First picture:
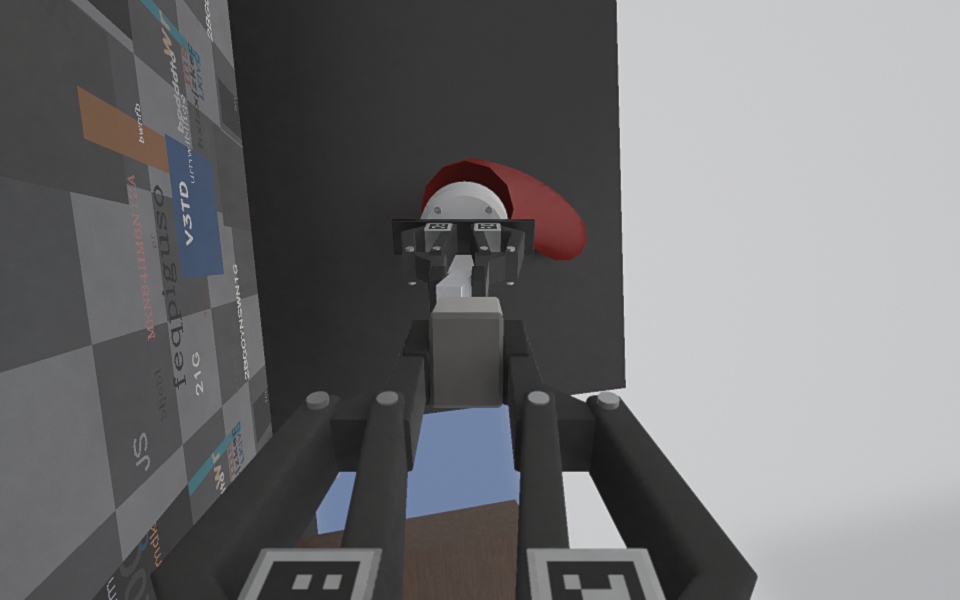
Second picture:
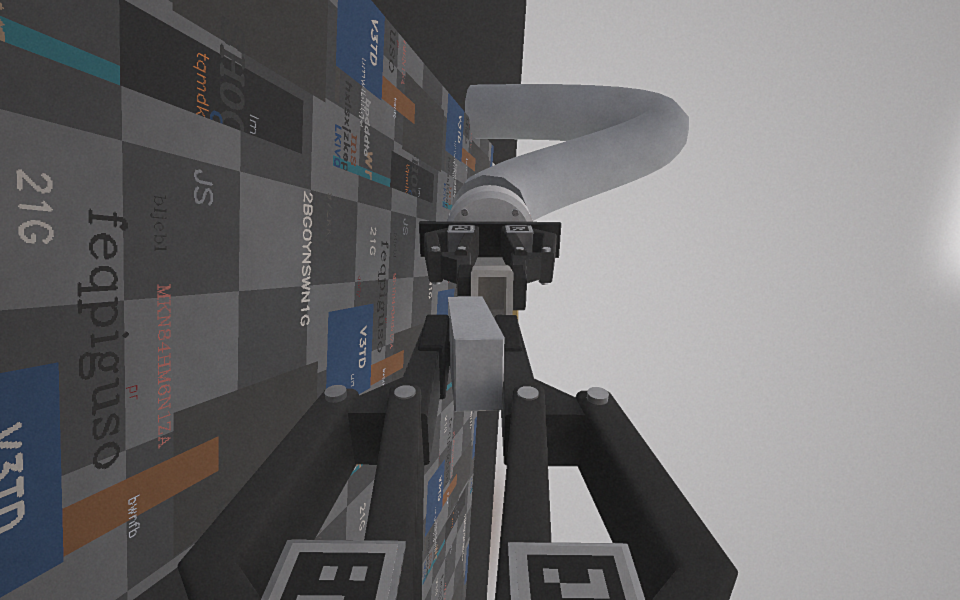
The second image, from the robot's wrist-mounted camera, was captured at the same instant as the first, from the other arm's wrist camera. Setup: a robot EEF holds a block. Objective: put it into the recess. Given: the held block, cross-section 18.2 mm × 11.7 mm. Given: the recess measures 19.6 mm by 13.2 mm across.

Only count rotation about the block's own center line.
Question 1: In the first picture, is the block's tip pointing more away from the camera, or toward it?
toward
